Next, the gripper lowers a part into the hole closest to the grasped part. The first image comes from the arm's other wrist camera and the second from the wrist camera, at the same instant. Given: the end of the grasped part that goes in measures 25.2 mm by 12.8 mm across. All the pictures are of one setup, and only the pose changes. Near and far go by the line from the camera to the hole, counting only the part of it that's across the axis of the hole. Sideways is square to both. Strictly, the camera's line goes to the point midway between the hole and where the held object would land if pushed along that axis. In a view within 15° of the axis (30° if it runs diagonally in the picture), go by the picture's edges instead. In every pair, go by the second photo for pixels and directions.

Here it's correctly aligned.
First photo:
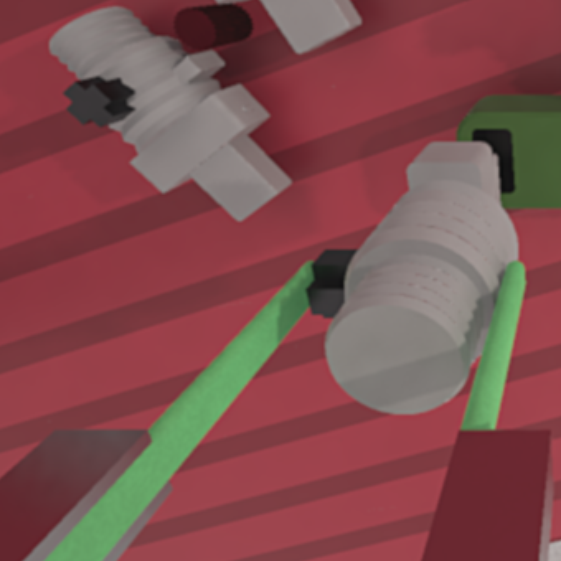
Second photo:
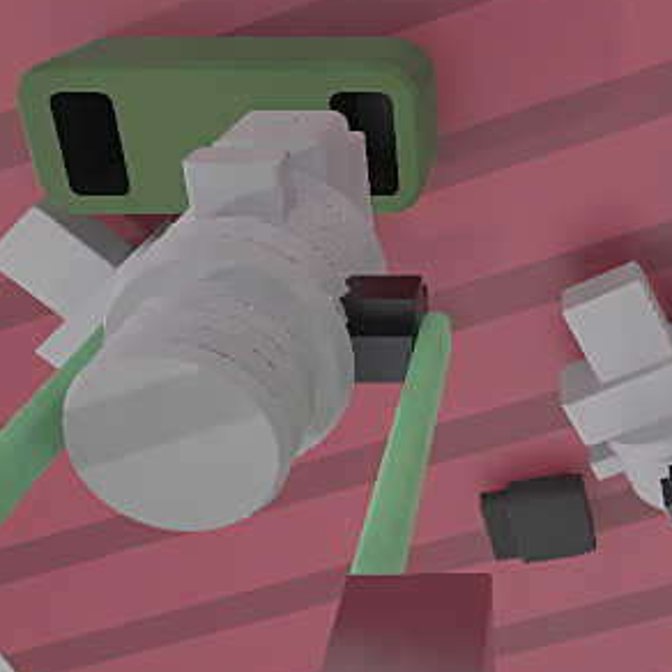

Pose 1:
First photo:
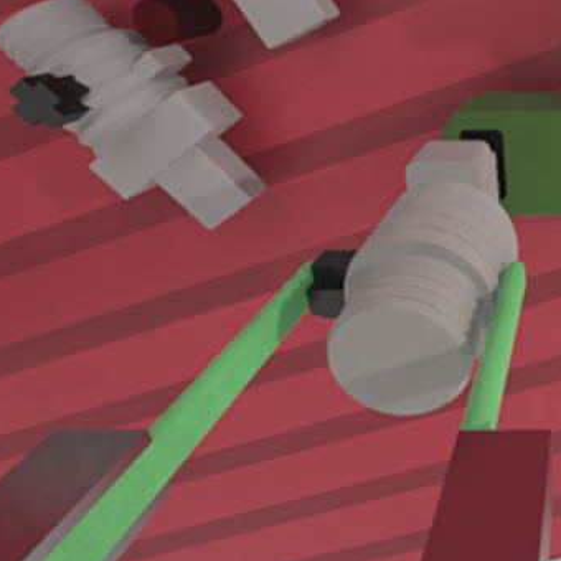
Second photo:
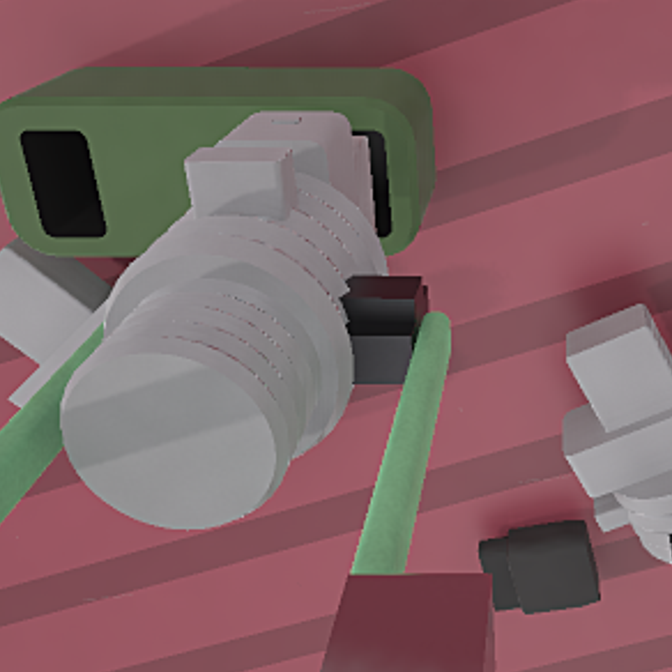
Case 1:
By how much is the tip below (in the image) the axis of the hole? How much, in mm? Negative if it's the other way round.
-3.6
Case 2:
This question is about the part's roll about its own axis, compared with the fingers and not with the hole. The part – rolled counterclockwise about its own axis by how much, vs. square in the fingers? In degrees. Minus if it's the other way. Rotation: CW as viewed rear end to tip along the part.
0
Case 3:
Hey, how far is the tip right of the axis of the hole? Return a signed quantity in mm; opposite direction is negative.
-0.1
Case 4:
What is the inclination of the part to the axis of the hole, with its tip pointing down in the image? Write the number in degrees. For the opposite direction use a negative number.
1
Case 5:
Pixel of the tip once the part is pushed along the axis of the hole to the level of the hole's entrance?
[354, 171]

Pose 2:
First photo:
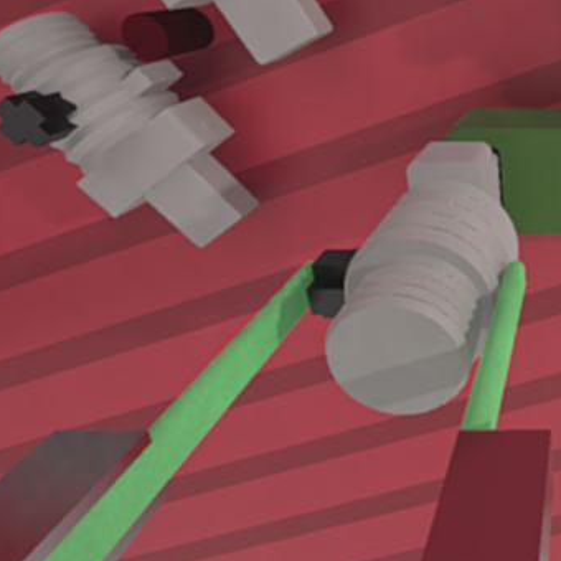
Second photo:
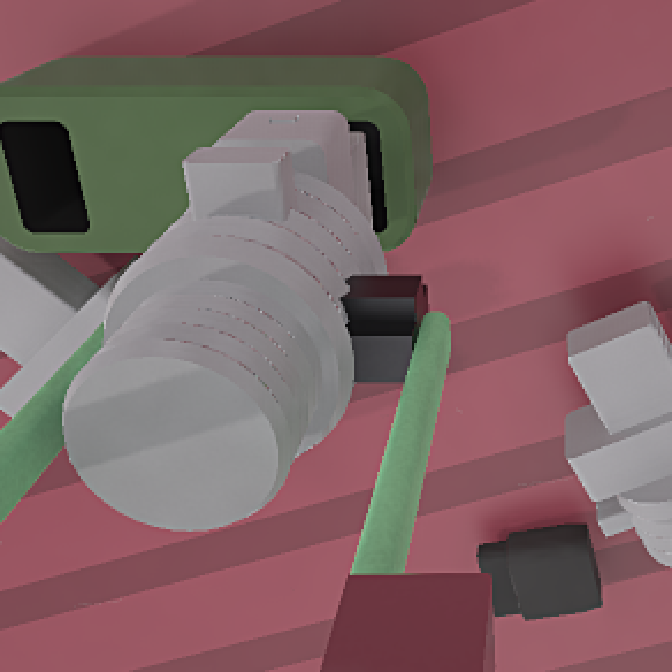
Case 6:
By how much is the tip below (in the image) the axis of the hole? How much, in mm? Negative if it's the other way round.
0.1
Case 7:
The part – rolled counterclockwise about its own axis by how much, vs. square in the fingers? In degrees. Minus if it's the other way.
0
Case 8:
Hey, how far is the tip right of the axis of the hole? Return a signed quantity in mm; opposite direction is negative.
-1.2
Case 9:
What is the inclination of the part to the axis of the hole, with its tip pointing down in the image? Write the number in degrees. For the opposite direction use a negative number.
0
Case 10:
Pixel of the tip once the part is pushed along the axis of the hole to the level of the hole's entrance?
[344, 179]

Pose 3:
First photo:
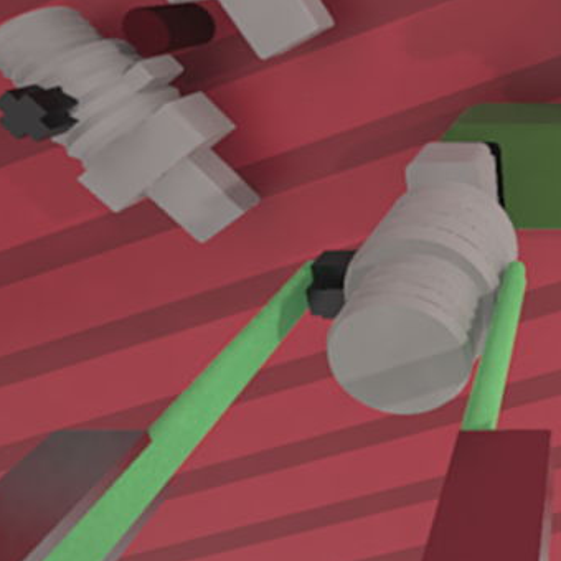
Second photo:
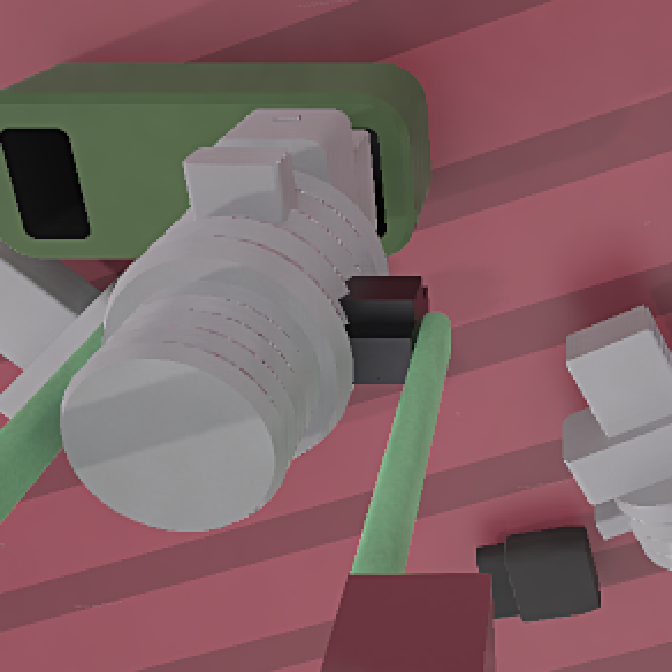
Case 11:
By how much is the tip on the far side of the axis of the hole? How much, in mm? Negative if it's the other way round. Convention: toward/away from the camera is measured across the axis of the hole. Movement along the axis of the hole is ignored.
-2.1
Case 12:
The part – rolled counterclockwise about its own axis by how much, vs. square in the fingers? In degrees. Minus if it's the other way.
0
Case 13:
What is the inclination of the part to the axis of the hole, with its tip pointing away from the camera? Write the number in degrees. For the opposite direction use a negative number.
-1
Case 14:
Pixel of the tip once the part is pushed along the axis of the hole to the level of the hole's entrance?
[349, 176]
